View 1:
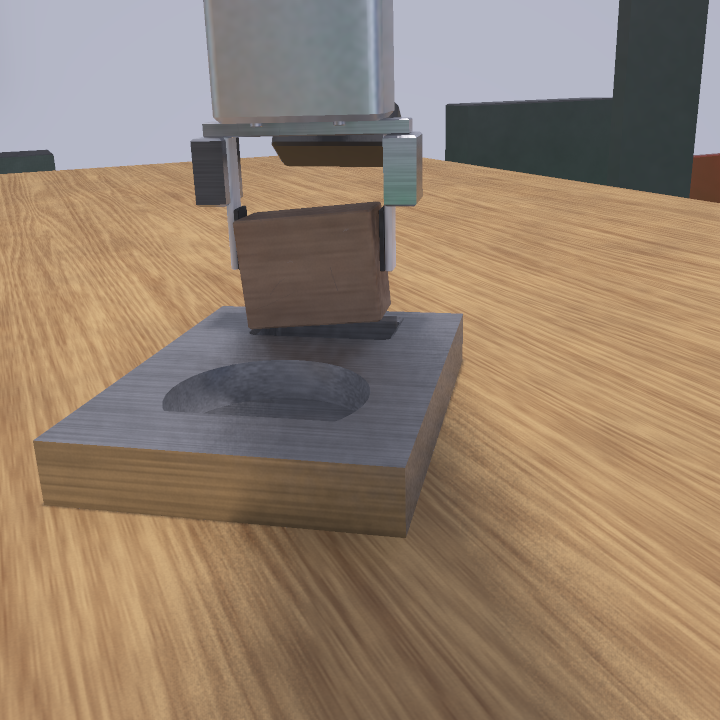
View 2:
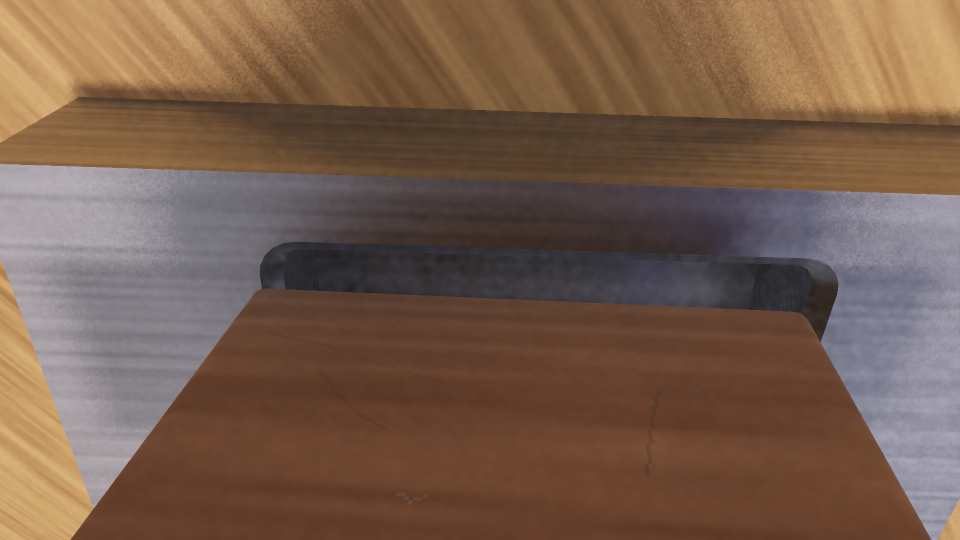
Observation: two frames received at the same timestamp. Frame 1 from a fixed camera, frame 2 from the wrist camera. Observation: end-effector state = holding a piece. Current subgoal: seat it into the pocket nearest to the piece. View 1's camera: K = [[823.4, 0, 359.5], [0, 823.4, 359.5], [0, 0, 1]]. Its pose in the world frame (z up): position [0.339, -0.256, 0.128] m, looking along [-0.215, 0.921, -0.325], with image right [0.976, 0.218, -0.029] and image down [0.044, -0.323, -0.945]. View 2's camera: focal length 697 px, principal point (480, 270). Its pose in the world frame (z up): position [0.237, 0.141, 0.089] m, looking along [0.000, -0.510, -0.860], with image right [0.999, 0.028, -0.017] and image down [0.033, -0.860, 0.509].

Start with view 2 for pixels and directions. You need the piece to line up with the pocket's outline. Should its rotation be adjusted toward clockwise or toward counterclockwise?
It should be adjusted toward clockwise.
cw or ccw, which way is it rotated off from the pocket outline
ccw
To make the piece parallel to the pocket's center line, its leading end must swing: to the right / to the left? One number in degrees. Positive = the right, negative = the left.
-5
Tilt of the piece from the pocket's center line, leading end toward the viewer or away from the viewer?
Away
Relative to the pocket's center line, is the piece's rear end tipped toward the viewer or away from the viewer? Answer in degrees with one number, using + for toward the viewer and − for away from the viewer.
2
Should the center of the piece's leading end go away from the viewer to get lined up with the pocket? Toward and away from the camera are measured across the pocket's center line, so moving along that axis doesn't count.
No
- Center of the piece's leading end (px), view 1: (321, 316)
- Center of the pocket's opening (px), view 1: (328, 325)
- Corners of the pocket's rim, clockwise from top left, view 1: (252, 333), (275, 313), (400, 317), (387, 338)
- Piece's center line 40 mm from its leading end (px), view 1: (310, 227)
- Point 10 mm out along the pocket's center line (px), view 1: (327, 303)
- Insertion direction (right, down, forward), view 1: [0.03, 0.95, 0.33]
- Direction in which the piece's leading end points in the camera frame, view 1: [0.11, 0.95, 0.28]
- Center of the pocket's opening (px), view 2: (539, 381)
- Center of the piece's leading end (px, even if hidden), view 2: (518, 411)
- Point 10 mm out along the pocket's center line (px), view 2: (544, 441)
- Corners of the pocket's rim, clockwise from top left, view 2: (275, 257), (825, 274), (756, 484), (304, 469)
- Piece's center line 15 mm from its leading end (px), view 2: (510, 512)
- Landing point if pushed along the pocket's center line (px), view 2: (517, 388)
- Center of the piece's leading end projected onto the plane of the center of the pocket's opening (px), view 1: (321, 325)
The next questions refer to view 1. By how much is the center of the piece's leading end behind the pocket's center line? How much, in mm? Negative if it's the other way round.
0
